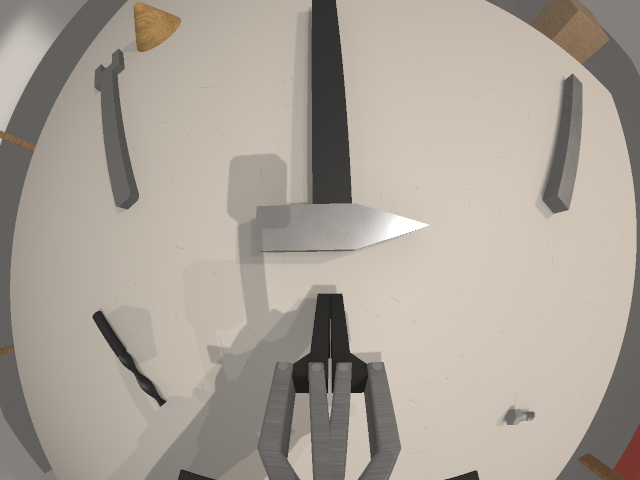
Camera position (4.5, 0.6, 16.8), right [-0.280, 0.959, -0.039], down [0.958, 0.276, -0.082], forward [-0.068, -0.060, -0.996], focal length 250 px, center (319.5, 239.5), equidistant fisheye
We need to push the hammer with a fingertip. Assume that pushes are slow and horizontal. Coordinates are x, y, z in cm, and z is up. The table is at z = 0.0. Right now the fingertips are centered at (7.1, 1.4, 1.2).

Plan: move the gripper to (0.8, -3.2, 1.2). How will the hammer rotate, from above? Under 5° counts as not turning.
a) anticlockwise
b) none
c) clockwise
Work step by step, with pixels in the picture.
The push goes from (330, 304) to (288, 188).
In the picture, it goes mostly up.
The center of mass is at (327, 204).
The push's line passes left of the center of mass.
Pushing up, left of the center of mass, turns it clockwise.
Answer: c
